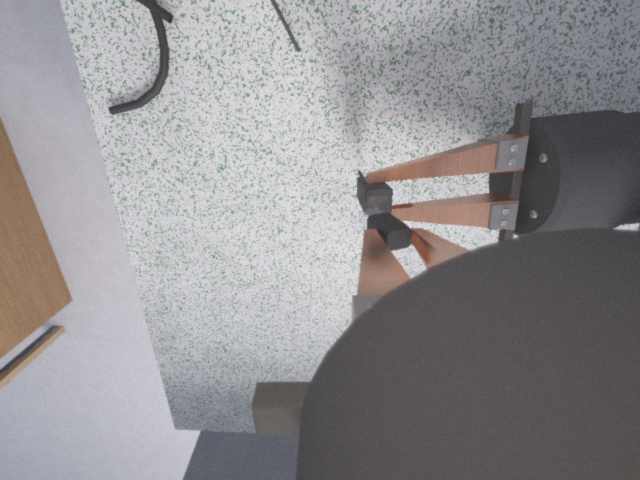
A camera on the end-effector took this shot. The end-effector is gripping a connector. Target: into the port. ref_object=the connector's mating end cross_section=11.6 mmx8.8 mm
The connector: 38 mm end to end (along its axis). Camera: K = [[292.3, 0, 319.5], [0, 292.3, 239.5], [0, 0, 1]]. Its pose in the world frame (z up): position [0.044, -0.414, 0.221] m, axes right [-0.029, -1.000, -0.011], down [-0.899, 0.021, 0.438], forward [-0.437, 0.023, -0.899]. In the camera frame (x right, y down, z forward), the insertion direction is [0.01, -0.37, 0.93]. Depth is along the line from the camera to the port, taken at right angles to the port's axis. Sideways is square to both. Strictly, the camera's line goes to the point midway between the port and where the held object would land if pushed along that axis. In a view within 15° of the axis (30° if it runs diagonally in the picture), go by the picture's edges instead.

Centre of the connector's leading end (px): (367, 214)
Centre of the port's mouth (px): (378, 201)
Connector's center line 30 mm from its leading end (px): (391, 233)
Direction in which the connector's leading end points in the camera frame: [-0.27, -0.40, 0.88]
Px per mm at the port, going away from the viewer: 1.5
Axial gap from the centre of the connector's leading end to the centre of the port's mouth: 10 mm
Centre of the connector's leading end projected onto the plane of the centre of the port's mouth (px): (365, 210)
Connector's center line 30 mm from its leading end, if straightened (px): (375, 231)

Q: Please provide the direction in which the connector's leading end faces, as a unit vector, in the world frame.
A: [-0.02, 0.28, -0.96]

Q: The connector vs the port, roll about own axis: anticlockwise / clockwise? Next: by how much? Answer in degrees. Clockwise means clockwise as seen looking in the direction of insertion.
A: Anticlockwise, 3 deg

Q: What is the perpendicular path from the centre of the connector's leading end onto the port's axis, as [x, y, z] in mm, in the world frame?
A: [5.0, -8.1, -0.4]

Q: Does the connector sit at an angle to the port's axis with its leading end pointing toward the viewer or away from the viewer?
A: Toward

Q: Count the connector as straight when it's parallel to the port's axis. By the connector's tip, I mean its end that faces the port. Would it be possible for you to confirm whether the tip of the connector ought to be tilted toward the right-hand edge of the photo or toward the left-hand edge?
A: It ought to be tilted toward the right-hand edge.

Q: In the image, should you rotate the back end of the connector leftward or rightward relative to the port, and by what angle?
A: Leftward, 12°

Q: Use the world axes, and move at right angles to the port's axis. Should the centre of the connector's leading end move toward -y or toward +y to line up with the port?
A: -y

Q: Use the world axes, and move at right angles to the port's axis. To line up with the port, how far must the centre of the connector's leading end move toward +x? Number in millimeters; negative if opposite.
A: 5
